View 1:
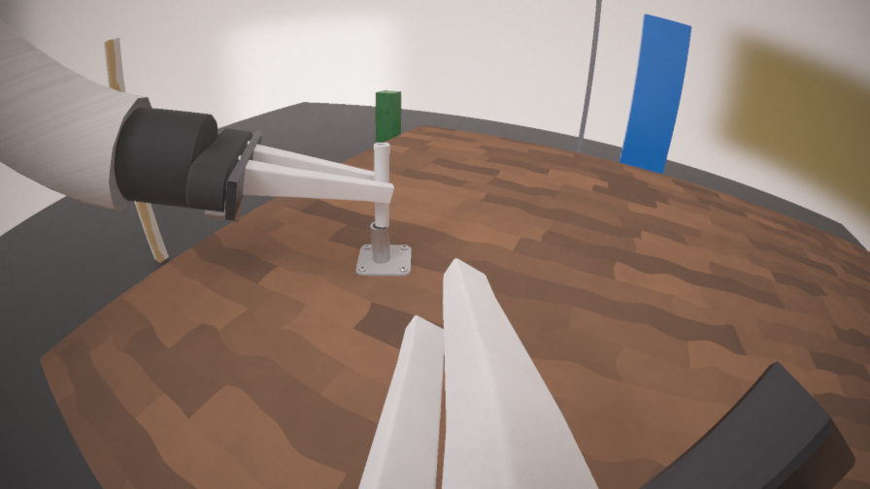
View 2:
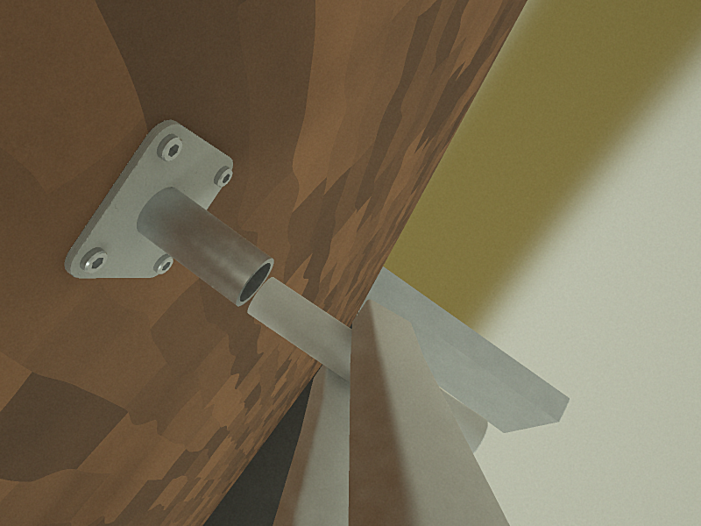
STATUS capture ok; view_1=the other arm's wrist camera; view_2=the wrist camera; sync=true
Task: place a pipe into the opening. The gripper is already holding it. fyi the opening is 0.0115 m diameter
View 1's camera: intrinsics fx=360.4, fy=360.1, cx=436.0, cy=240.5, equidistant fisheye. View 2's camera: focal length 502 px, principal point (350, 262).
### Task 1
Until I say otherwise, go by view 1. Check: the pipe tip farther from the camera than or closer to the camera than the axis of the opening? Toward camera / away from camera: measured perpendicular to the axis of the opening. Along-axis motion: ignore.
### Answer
Closer
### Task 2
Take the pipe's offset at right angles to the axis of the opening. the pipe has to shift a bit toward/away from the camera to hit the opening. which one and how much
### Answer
away, 2.4 mm
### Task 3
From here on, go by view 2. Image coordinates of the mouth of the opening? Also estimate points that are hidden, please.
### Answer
(255, 282)
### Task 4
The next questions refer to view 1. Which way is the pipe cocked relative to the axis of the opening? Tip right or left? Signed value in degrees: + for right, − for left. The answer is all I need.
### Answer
-1
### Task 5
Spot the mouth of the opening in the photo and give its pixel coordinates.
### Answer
(379, 225)
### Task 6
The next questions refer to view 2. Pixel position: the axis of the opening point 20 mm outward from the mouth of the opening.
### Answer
(322, 331)
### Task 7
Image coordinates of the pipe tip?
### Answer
(260, 295)
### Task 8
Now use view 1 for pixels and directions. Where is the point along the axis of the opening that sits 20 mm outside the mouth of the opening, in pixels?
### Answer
(378, 201)
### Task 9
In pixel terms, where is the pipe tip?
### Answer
(382, 224)
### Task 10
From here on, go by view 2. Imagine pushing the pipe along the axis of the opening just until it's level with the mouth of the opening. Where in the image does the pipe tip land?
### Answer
(253, 289)
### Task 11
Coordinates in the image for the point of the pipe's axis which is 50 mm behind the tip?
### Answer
(435, 412)
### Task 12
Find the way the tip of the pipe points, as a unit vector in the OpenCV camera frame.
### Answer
[-0.83, -0.54, 0.10]
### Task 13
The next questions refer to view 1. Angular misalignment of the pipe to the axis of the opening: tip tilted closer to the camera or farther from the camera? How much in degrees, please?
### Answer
Closer, 2°
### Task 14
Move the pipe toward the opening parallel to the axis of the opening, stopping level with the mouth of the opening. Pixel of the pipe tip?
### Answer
(382, 226)
